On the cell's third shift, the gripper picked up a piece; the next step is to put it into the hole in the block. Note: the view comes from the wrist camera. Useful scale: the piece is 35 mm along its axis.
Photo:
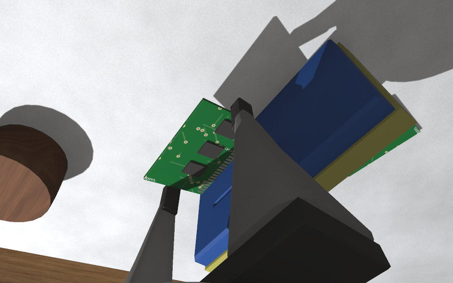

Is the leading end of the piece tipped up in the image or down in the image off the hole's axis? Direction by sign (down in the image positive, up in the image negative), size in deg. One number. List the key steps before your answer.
Leading end at (229,162)
30 mm back along its center line: (179,144)
If it were straight, that would be at (179,133)
The difference has a component of 9.7 px down in the image
At about 2.15 px/mm, that's 9.7 / 2.15 = 4.5 mm
Its rear end leans asin(4.5 / 30) = 9° that way, so its leading end points up in the image
Final answer: -9
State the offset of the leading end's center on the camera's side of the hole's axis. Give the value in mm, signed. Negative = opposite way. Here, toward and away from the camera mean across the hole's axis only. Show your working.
Leading end at (229,162), hole at (243,176)
Gap along the axis ≈ 8.8 mm
Pushed straight in, it lands at (243,170)
Its miss has a component of 3.1 px away from the camera
Scale that way ≈ 0.84 px/mm
Offset = 3.1 / 0.84 = 3.7 mm
Final answer: -3.7
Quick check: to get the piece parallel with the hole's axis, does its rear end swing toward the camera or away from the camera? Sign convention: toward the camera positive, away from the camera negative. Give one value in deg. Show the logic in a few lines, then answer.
If it were straight, the piece would be seen about 68° from end-on
It's seen about 54° from end-on
Its rear end leans 68 - 54 = 14° toward the camera, so its leading end points away from the camera
Final answer: -14
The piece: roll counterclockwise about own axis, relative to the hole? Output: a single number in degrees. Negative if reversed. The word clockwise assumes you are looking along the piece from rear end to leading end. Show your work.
Across its leading end, its midline runs from (202,192) to (261,127)
Matched to the hole, that would run from (201,191) to (262,129)
So it's rolled about 2° counterclockwise
Final answer: 2
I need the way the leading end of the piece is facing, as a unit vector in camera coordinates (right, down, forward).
[0.77, 0.30, 0.56]
